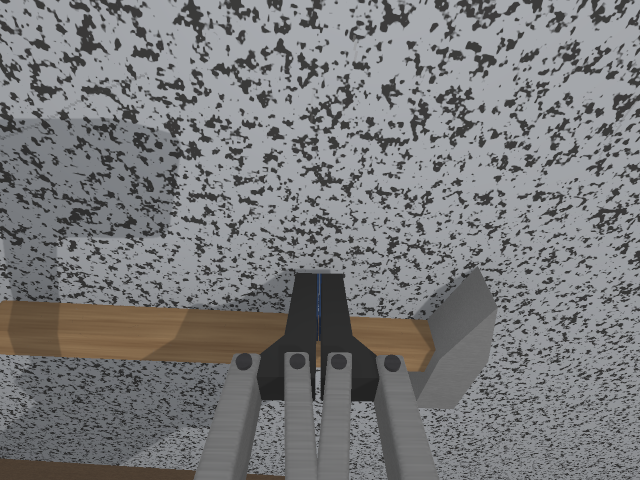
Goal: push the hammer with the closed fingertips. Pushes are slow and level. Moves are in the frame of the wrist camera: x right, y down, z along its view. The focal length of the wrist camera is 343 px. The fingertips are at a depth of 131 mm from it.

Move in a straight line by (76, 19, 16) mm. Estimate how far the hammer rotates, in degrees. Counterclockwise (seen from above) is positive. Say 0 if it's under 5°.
-38

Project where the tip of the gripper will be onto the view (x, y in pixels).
(497, 326)

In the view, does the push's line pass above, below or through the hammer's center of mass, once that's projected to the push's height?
Above it
